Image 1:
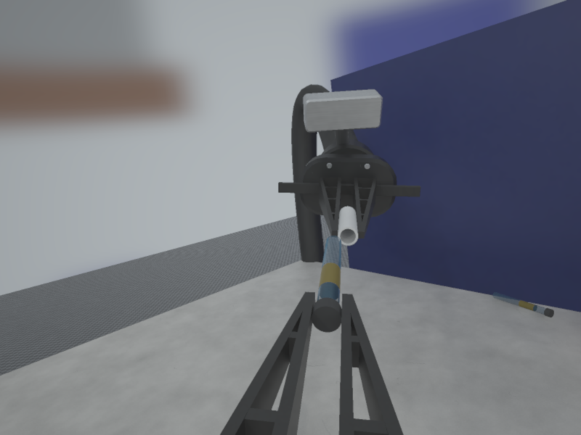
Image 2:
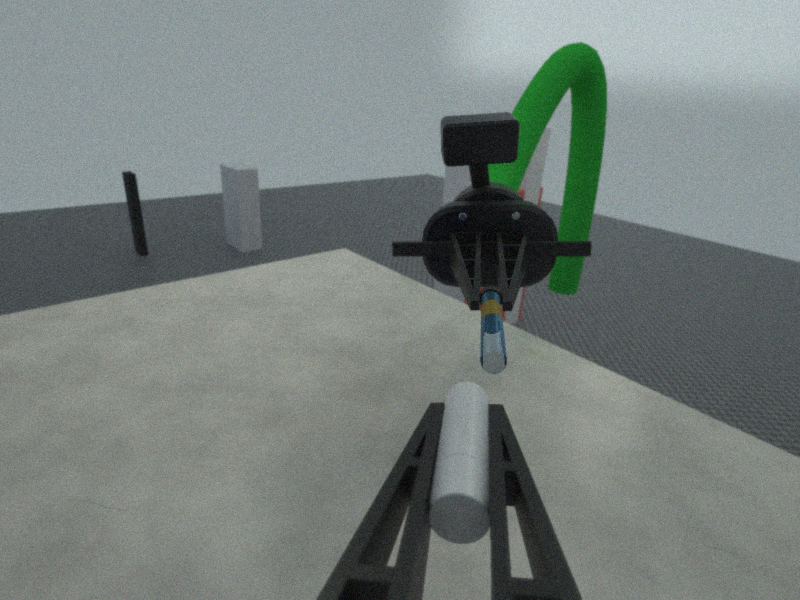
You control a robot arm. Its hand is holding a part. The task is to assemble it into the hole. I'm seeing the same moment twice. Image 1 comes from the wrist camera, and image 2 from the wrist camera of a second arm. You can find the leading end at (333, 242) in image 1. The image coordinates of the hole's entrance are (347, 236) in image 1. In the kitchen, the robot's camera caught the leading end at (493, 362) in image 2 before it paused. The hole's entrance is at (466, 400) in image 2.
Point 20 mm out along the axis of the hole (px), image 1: (348, 249)
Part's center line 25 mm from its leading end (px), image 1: (331, 261)
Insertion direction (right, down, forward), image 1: [0.15, -0.29, 0.95]
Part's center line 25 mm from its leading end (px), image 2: (492, 333)
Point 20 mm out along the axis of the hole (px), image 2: (469, 369)
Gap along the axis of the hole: 1.9 cm
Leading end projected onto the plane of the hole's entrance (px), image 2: (495, 391)
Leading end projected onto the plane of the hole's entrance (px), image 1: (334, 230)
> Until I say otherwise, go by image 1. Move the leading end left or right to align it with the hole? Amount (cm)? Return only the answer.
0.7 cm right
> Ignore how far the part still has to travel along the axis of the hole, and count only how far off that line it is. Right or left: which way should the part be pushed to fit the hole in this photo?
It should be pushed to the right.
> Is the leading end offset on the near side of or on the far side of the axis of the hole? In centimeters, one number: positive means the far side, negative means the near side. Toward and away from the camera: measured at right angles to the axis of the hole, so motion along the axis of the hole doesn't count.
-0.3
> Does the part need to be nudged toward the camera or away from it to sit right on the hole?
Away from it
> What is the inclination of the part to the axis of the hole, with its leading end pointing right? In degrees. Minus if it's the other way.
0
